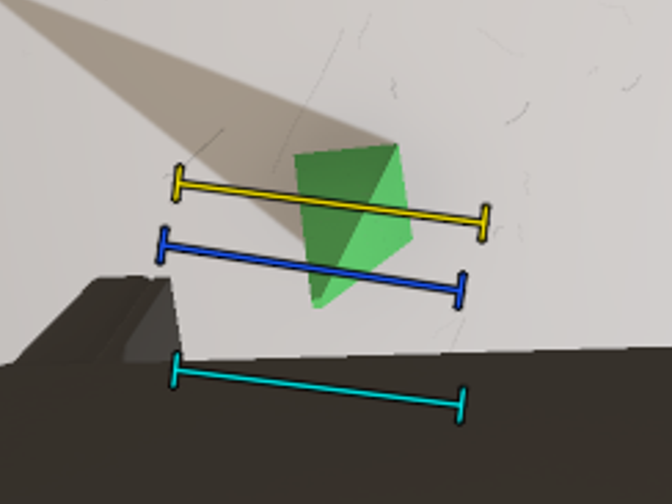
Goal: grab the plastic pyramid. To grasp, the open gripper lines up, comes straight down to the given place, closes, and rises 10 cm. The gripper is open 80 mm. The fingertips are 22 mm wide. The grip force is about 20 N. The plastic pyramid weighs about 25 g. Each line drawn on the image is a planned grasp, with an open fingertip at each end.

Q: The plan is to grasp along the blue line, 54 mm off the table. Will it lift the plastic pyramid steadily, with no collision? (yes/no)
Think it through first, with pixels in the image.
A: Open fingertips: (162, 245) and (460, 290)
Way in: clear.
The fingers overlap it by 17 mm from their tips.
Width at the pads: 11 mm
Once gripped, the pads press on it about 10° from head-on.
Weight: about 25 g
Center of mass: (345, 221), 0 mm horizontally from the middle of where it's gripped
The pads can hold that.
Answer: yes
